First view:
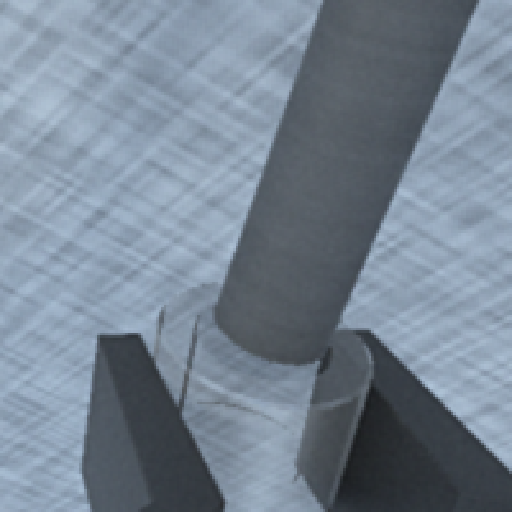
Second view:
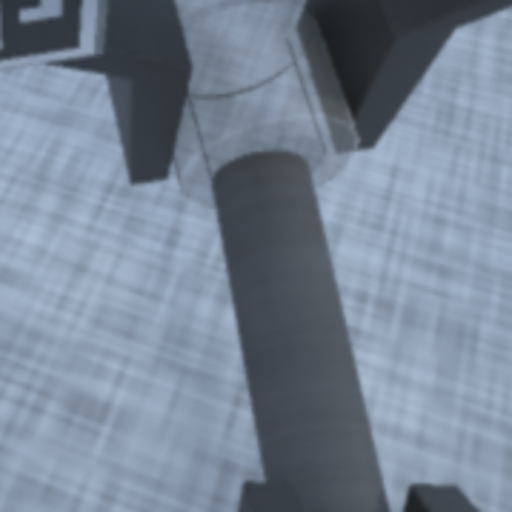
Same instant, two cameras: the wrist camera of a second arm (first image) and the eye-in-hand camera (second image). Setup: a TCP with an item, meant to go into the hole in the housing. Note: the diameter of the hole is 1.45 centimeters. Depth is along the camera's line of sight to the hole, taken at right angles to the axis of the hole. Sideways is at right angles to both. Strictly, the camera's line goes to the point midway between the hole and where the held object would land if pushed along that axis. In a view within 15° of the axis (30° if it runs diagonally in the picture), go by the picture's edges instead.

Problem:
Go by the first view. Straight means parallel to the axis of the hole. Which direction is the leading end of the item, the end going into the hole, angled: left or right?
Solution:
left
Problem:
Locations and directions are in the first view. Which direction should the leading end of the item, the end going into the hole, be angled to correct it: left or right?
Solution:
right
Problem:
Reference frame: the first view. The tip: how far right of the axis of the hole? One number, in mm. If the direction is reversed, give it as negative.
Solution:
0
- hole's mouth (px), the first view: [262, 338]
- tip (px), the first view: [269, 327]
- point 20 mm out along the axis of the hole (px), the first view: [300, 181]
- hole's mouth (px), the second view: [268, 167]
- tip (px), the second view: [260, 177]
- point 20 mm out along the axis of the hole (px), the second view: [311, 308]
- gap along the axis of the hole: 1 mm
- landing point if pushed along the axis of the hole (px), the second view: [258, 172]
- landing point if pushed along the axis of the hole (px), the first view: [268, 333]
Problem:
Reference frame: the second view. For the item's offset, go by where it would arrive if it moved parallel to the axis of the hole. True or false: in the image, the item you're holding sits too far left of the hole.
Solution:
True
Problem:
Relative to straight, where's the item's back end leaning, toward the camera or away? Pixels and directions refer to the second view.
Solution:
It's leaning toward the camera.
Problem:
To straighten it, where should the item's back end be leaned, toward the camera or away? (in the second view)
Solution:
It should be leaned away from the camera.
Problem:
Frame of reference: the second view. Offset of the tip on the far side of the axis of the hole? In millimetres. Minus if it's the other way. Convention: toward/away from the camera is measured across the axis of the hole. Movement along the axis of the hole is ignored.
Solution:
1
